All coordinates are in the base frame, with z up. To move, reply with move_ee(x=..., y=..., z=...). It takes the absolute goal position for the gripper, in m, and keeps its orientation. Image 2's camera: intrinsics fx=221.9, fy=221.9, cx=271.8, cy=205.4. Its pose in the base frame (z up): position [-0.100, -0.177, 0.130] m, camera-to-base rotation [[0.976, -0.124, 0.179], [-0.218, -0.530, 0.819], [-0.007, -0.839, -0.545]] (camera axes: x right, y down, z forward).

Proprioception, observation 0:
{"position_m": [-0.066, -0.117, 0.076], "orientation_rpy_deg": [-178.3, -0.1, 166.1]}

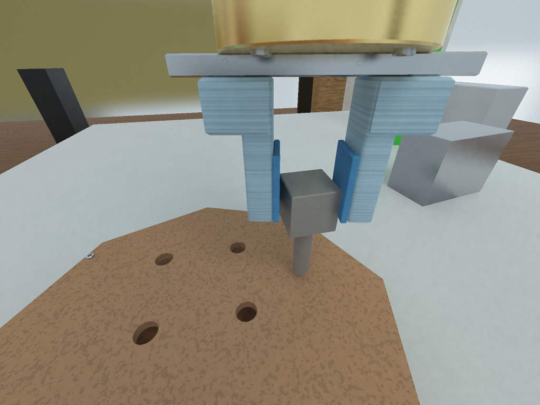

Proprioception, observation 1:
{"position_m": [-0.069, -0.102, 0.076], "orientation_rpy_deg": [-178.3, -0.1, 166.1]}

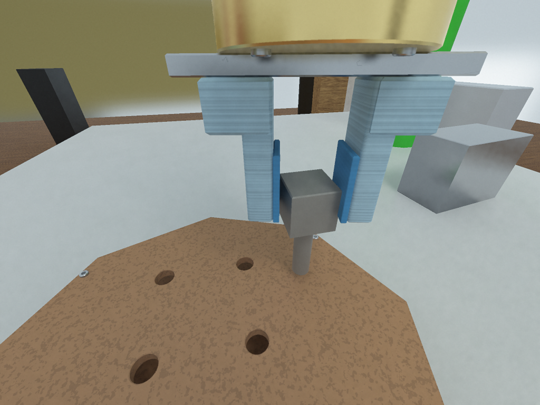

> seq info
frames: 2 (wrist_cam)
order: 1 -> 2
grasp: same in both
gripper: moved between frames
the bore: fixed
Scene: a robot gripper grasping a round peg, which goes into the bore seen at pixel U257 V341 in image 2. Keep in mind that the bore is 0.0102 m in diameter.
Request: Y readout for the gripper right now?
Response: -0.102
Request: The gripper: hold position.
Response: move_ee(x=-0.069, y=-0.102, z=0.076)
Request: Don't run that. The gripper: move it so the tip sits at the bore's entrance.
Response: move_ee(x=-0.098, y=-0.132, z=0.072)
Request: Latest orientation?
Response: [-178.3, -0.1, 166.1]
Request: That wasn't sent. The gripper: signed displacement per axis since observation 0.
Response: [-0.003, 0.015, 0.000]
